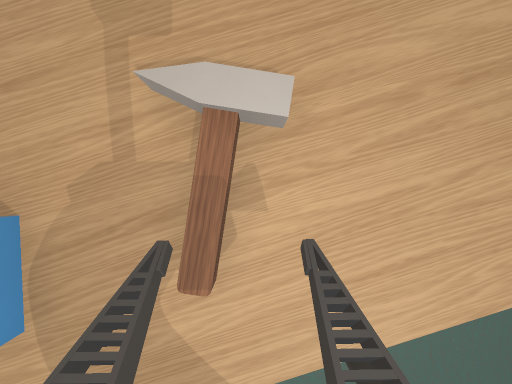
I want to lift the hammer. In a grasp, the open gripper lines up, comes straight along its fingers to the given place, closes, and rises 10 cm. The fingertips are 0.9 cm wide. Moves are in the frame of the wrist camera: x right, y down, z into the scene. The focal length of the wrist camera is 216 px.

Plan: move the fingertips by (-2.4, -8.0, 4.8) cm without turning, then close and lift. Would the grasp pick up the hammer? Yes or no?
No
